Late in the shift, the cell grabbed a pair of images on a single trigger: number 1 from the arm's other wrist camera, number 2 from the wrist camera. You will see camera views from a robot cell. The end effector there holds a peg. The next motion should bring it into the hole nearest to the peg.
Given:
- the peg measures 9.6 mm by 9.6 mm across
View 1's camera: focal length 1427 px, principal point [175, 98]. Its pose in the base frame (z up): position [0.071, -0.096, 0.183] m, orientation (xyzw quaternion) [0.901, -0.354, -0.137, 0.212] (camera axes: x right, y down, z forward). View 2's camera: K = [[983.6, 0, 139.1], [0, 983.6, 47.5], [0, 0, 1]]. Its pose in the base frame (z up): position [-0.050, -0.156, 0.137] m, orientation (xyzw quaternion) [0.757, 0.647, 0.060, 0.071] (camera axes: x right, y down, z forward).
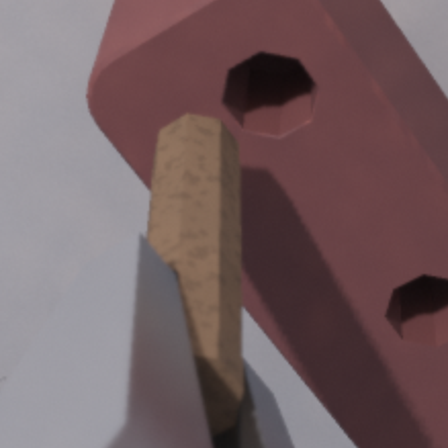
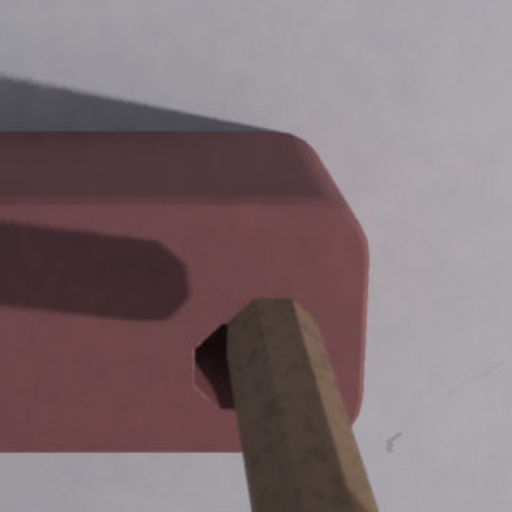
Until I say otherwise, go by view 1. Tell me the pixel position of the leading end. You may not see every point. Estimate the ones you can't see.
[196, 152]
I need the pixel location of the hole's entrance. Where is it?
[270, 95]
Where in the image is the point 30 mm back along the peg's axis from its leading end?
[190, 294]
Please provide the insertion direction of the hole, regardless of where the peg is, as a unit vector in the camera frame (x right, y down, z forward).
[0.10, -0.48, 0.87]
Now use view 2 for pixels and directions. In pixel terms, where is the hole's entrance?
[240, 367]
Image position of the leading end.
[271, 337]
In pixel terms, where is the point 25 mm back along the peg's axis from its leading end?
[310, 501]
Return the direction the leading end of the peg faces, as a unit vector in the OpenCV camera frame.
[0.00, -0.26, 0.96]
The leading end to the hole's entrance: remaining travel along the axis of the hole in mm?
9.2 mm
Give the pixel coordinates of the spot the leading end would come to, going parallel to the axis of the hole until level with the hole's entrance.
[261, 300]
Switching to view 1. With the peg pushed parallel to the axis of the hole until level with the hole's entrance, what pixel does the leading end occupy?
[202, 114]
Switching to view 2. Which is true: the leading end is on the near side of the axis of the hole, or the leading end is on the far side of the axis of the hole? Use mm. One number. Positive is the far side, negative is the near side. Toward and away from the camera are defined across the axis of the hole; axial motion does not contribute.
-7.7
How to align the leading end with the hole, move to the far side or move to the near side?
Far side
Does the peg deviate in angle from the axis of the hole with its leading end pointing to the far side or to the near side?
Near side
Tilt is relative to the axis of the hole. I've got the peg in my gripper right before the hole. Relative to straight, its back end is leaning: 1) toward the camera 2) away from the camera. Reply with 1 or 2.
2
